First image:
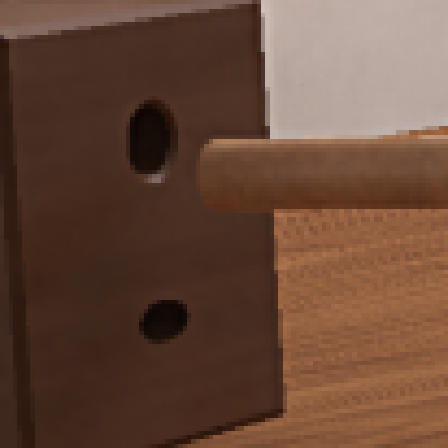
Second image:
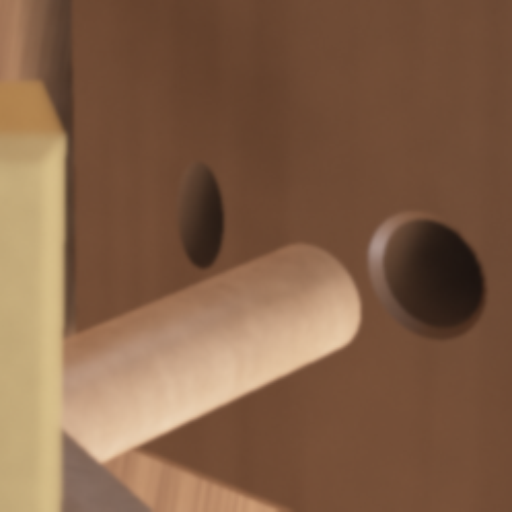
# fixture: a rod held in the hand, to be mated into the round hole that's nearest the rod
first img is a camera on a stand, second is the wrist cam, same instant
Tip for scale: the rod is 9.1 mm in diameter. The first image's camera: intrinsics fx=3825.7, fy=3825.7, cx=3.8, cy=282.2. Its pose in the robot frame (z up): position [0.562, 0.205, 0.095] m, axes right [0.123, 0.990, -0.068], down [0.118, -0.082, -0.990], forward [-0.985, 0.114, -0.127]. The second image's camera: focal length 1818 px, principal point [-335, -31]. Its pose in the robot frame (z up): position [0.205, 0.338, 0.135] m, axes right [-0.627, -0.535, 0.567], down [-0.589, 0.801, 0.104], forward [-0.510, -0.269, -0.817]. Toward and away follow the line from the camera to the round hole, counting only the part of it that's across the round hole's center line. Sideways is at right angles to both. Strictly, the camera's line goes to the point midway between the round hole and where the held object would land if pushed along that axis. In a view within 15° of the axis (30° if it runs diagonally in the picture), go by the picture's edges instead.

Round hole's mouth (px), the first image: [152, 140]
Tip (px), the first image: [216, 175]
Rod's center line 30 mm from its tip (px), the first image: [417, 172]
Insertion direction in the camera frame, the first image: [-0.78, -0.03, 0.63]
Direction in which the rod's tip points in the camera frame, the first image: [-0.80, -0.01, 0.60]
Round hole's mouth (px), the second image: [426, 275]
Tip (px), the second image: [311, 297]
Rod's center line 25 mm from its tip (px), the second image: [111, 387]
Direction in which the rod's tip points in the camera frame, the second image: [0.81, -0.17, 0.56]
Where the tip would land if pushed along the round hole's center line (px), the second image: [379, 272]
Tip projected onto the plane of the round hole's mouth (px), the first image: [158, 174]
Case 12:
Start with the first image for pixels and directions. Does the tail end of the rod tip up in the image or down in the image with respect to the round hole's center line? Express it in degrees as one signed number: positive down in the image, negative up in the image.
-1
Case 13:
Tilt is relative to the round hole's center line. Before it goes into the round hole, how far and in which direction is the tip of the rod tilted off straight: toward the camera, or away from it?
2° toward the camera
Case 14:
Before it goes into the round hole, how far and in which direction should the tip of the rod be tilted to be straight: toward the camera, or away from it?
2° away from the camera
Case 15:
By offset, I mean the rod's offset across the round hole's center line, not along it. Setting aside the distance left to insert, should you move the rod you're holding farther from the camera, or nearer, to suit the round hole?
Nearer
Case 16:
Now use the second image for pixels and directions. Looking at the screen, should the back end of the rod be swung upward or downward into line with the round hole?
upward
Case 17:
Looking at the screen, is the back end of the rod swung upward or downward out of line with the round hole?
downward
